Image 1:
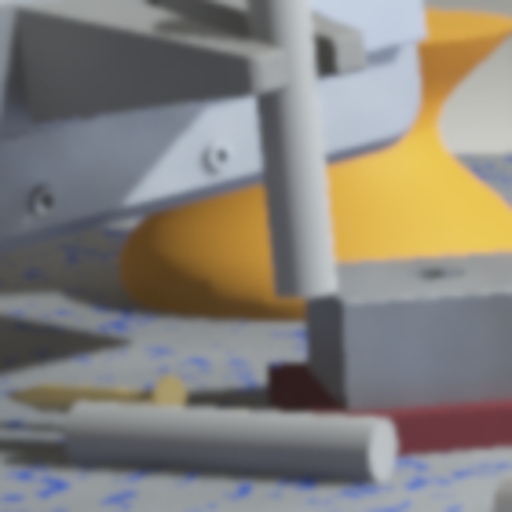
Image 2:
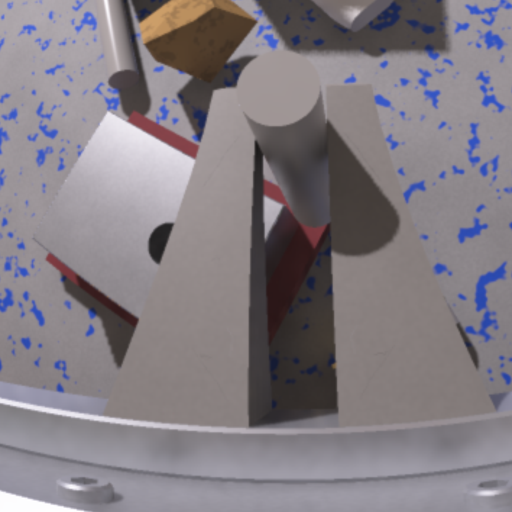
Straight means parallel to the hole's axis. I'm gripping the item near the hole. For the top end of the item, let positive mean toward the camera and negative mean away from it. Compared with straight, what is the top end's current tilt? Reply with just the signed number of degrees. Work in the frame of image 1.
2
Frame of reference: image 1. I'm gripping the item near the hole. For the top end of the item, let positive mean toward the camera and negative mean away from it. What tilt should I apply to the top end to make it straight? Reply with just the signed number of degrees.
-2
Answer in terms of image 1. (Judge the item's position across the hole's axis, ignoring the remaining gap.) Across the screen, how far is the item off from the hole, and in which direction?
19.8 mm to the left
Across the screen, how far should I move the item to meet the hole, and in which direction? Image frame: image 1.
19.8 mm to the right
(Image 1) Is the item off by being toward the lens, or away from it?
Toward the lens, 25.3 mm.
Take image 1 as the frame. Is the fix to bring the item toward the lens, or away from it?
Away from the lens, 25.3 mm.
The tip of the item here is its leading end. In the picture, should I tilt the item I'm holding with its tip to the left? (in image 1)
Yes
